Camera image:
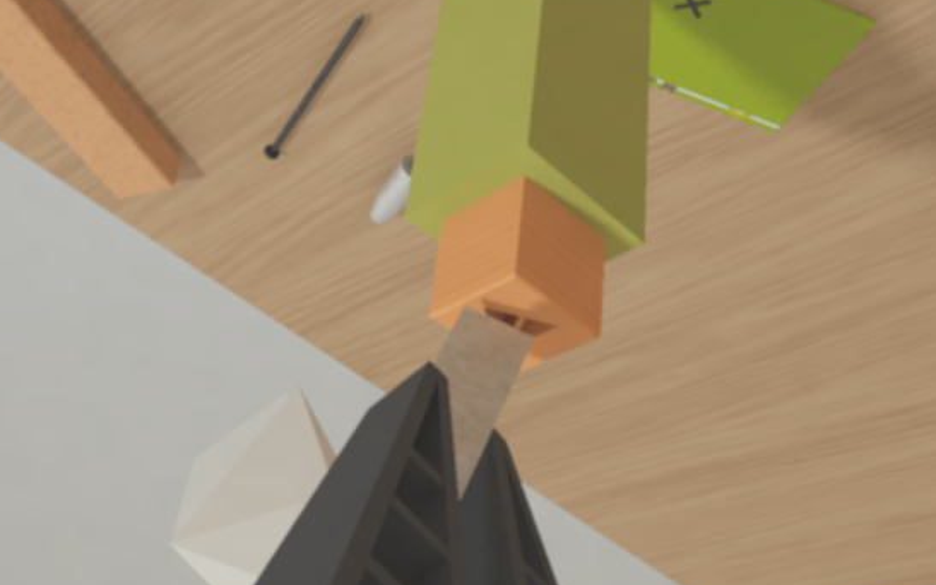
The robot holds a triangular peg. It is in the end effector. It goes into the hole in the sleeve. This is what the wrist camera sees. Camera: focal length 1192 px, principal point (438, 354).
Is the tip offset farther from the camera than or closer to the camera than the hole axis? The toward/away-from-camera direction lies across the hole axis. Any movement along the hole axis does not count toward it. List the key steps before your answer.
Tip at (493, 335), hole at (514, 328)
Gap along the axis ≈ 4.2 mm
Pushed straight in, it lands at (496, 309)
Its miss has a component of 16.9 px closer to the camera
Scale that way ≈ 4.31 px/mm
Offset = 16.9 / 4.31 = 3.9 mm
Answer: Closer
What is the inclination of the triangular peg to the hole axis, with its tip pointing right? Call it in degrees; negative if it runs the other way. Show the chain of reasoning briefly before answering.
Tip at (493, 335)
10 mm back along its center line: (468, 384)
If it were straight, that would be at (486, 400)
The difference has a component of 18.7 px left
At about 7.97 px/mm, that's 18.7 / 7.97 = 2.3 mm
Its rear end leans asin(2.3 / 10) = 13° that way, so its tip points right
Answer: 13
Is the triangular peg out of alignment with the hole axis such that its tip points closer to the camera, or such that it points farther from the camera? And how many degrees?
Farther, 14 degrees
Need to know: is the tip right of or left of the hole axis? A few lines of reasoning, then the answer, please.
Tip at (493, 335), hole at (514, 328)
Gap along the axis ≈ 4.2 mm
Pushed straight in, it lands at (496, 309)
Its miss has a component of 19.9 px left
Scale that way ≈ 7.47 px/mm
Offset = 19.9 / 7.47 = 2.7 mm
Answer: Left
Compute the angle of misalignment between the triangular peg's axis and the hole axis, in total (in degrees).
20 degrees
